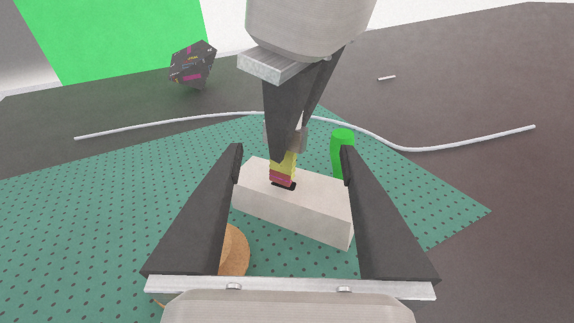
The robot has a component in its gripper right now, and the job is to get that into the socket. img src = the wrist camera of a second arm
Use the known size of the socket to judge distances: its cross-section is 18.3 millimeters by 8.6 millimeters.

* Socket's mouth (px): (284, 183)
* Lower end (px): (281, 181)
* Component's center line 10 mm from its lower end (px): (282, 169)
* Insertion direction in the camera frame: [0.05, 0.81, 0.59]
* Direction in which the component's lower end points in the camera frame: [-0.07, 0.86, 0.50]
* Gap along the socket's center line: 5 mm
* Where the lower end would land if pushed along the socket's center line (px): (281, 186)

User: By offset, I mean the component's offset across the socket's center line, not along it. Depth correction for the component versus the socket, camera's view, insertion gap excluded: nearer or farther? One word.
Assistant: farther

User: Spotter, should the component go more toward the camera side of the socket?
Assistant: No

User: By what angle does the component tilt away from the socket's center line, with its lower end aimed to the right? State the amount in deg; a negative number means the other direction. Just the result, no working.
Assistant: -8

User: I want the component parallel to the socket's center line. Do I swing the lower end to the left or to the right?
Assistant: Right

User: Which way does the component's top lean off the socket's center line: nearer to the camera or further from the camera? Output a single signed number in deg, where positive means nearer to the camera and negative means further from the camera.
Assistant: -5

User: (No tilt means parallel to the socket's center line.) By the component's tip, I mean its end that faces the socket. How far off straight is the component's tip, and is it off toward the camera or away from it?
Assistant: 5°, toward the camera
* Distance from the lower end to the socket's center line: 3 mm
